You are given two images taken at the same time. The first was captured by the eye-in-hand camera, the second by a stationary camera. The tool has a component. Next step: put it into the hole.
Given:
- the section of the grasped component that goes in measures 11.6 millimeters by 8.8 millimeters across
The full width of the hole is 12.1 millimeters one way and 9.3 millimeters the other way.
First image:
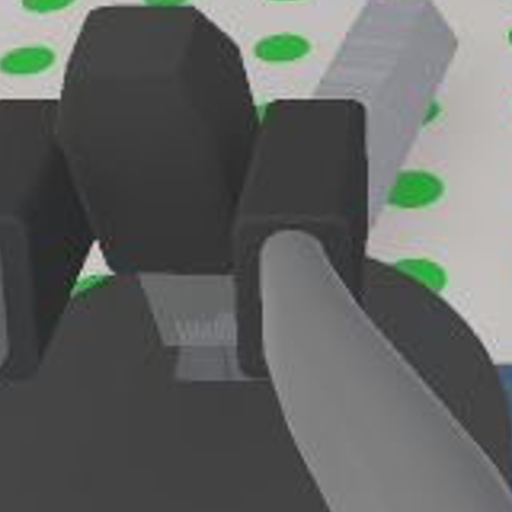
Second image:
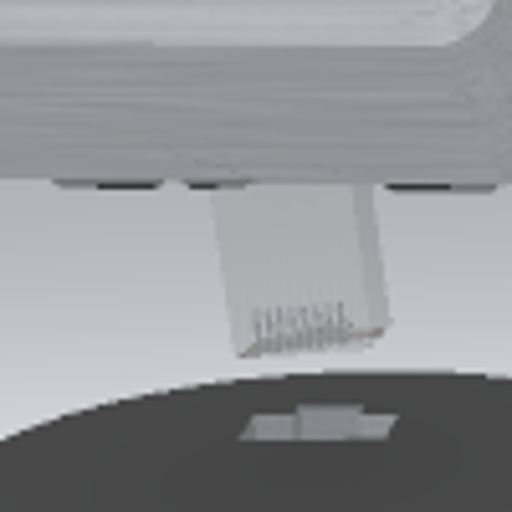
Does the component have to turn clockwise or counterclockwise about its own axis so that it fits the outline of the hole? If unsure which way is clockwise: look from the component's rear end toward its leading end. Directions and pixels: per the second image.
Counterclockwise

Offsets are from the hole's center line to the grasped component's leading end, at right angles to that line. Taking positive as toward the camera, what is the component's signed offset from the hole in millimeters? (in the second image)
+1.9 mm

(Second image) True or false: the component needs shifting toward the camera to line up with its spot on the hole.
False

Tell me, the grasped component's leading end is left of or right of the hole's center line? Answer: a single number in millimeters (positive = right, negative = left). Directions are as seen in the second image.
0.0

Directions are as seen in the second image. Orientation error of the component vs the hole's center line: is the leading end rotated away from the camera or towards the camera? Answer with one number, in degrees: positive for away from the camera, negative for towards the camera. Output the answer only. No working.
-1

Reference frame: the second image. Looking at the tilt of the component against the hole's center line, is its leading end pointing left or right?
Right
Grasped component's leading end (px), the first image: [225, 322]
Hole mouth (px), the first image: [234, 354]
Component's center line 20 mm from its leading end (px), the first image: [182, 189]
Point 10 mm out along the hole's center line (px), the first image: [221, 293]
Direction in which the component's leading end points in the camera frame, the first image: [0.13, 0.75, 0.65]
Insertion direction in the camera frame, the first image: [0.05, 0.75, 0.65]
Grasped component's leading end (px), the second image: [313, 343]
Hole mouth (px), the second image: [318, 427]
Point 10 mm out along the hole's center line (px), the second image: [310, 308]
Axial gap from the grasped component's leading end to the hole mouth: 7.6 mm
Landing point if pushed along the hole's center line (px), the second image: [319, 433]
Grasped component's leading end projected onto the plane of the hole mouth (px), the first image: [235, 367]
